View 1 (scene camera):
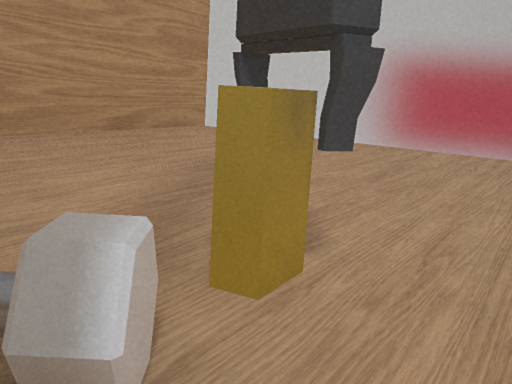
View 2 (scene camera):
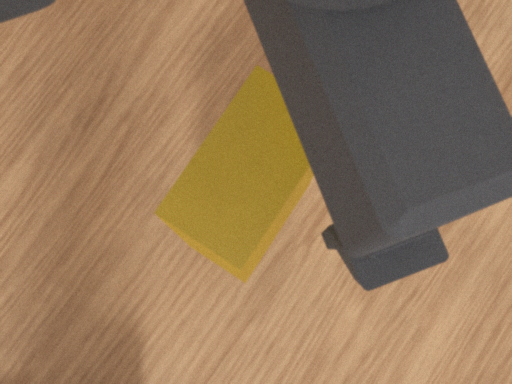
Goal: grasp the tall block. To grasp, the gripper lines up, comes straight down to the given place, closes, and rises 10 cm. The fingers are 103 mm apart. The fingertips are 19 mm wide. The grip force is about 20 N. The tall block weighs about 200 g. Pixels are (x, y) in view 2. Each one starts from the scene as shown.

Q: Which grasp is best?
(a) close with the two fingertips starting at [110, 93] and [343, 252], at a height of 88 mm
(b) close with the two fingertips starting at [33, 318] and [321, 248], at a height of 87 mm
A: (a)

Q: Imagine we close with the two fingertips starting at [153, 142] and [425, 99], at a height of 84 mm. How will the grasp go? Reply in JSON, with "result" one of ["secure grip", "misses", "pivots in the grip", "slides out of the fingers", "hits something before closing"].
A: {"result": "slides out of the fingers"}

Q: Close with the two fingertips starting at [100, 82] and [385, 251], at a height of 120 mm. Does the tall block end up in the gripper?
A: No.

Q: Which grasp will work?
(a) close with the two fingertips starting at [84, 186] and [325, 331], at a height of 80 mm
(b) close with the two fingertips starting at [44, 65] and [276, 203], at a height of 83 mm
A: (a)

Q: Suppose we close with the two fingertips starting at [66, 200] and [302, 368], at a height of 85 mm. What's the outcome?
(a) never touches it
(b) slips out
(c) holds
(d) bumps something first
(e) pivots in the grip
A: a

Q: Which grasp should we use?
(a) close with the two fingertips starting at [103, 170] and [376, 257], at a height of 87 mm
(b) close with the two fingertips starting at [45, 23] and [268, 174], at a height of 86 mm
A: (a)

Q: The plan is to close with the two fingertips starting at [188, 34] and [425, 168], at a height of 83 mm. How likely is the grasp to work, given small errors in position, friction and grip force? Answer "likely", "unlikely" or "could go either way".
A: could go either way
